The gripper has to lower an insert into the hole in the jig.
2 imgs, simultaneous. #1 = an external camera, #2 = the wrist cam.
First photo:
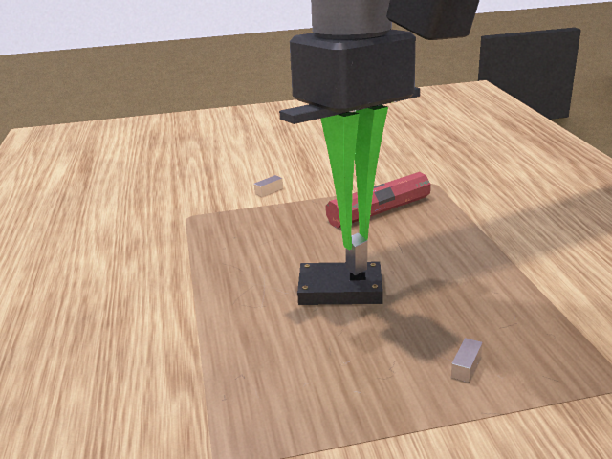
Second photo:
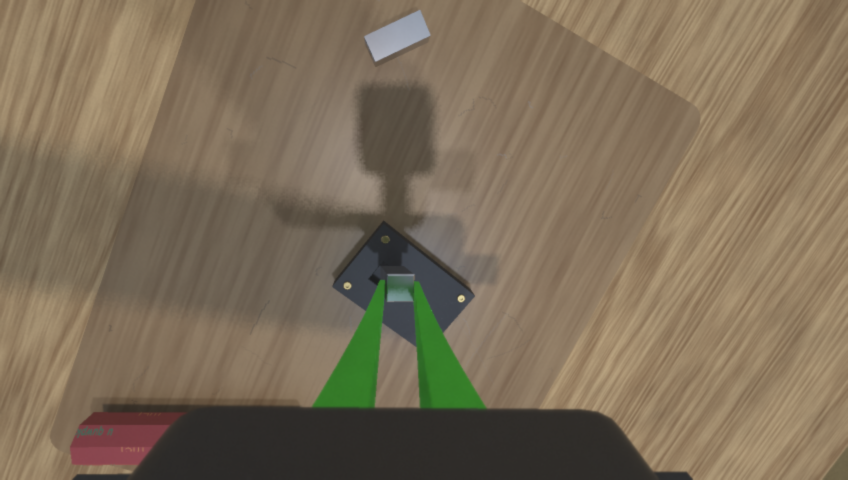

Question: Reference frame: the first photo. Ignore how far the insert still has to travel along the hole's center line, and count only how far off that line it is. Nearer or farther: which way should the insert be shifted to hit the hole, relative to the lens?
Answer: Farther

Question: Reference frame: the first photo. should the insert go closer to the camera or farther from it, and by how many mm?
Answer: farther from the camera, 4.3 mm

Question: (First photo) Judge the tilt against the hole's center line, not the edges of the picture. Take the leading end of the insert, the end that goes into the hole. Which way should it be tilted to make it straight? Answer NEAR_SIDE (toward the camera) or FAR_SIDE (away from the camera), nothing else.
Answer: NEAR_SIDE

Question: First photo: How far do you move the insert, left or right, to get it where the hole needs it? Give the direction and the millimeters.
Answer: 0.9 mm right

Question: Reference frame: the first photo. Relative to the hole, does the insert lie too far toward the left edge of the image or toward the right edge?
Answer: It lies too far toward the left edge.
